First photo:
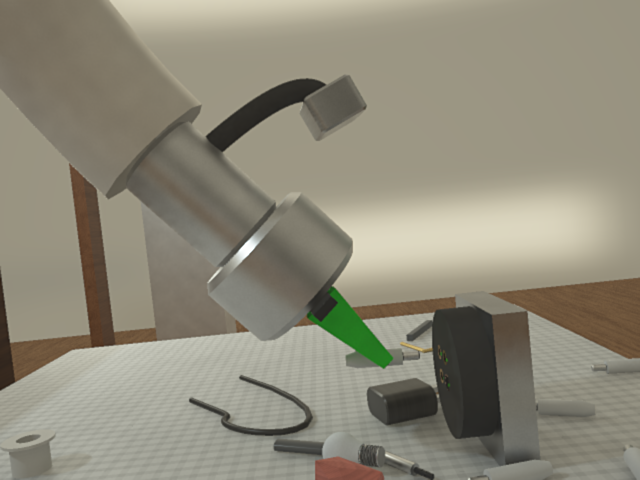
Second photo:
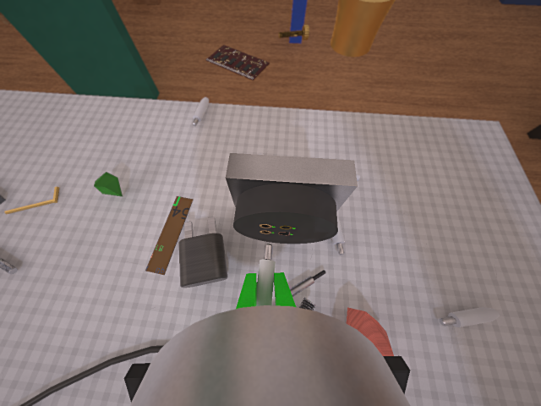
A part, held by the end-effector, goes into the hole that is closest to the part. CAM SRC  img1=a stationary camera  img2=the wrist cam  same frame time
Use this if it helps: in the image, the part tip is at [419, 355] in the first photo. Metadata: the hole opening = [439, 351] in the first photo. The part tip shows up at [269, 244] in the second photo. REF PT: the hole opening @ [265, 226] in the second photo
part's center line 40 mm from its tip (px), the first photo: [355, 359]
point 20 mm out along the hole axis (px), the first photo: [408, 355]
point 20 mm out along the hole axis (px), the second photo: [263, 254]
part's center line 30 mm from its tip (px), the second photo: [264, 291]
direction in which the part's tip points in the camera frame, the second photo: [0.11, -0.89, 0.44]
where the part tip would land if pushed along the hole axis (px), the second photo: [270, 226]
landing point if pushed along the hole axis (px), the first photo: [440, 352]

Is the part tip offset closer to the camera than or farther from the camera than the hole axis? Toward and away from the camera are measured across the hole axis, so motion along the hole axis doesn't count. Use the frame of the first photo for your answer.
closer

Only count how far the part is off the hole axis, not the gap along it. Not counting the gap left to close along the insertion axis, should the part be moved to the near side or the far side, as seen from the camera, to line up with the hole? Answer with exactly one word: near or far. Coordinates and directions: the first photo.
far

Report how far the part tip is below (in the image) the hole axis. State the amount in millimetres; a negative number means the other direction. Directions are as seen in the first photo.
+0.6

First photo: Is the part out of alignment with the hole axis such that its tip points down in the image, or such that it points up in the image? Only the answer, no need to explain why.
down

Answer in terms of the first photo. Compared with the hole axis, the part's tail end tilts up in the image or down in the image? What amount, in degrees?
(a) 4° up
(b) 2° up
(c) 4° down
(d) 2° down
b

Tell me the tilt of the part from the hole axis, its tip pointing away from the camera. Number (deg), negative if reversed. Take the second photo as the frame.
+1
